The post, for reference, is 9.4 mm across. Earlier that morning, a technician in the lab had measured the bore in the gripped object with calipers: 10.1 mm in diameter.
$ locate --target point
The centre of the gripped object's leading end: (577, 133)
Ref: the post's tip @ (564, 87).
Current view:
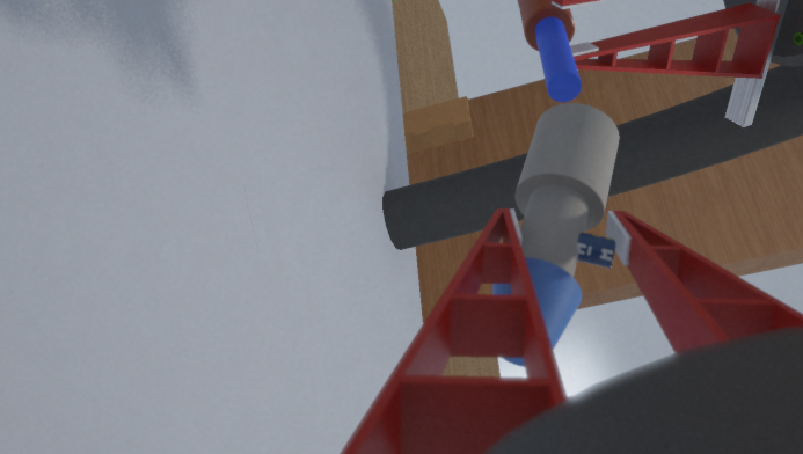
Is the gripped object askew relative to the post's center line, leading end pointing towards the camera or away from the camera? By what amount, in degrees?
7 degrees towards
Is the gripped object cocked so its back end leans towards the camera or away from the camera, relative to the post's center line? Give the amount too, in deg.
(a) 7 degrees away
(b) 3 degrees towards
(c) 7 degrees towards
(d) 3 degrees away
a
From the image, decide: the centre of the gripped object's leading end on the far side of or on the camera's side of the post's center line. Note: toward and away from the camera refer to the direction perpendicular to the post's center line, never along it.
camera's side
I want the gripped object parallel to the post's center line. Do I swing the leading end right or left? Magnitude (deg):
20 degrees left
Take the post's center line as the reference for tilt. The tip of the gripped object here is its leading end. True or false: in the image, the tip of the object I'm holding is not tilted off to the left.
True
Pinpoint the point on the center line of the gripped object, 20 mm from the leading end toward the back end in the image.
(561, 193)
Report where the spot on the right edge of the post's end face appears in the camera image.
(581, 82)
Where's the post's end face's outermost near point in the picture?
(560, 72)
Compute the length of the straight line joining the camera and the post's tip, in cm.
20.0 cm
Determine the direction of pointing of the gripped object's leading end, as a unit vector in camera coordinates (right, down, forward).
[0.30, -0.72, 0.63]
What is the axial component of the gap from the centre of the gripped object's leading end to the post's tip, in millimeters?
25.9
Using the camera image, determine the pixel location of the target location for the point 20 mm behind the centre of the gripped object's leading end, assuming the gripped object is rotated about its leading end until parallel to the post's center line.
(590, 181)
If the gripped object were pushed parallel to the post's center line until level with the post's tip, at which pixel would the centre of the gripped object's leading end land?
(564, 83)
